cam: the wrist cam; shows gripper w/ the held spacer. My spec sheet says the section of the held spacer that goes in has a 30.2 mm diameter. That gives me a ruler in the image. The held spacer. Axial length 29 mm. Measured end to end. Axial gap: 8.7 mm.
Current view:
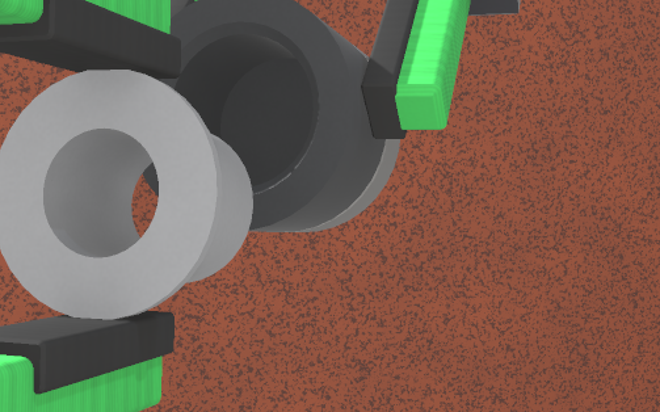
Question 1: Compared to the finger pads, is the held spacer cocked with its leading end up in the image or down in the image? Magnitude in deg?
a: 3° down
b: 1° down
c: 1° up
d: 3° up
a
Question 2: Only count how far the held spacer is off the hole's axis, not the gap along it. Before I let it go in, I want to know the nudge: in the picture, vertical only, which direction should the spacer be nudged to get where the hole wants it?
Up
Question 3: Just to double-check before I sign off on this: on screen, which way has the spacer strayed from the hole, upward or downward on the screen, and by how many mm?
Downward, 20.8 mm
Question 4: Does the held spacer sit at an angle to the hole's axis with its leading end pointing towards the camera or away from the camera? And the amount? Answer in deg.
Away, 1°
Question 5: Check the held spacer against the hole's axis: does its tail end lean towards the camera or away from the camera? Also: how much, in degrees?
Towards, 1°
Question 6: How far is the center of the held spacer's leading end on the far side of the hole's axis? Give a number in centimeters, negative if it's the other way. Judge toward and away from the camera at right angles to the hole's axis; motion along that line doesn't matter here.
0.34
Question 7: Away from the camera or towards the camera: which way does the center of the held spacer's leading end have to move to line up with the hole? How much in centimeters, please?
Towards, 0.34 cm
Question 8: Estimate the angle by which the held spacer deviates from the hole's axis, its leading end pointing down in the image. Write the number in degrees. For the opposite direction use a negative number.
2
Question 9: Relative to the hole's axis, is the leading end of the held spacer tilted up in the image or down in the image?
Down
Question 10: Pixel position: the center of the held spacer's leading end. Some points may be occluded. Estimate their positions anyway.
(180, 205)
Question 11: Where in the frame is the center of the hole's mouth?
(235, 109)
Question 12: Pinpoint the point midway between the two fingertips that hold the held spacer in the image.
(139, 194)
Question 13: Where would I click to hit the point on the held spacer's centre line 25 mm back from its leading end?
(112, 194)
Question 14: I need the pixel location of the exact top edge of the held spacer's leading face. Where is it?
(196, 129)
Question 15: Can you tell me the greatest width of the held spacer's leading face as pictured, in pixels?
156 px
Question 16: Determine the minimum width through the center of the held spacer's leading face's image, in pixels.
141 px
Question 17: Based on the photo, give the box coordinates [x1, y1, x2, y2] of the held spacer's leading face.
[110, 128, 252, 283]
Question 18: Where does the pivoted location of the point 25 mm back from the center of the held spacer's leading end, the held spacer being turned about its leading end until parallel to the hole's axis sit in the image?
(108, 199)
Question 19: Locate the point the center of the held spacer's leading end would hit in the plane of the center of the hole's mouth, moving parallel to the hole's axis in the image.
(200, 206)
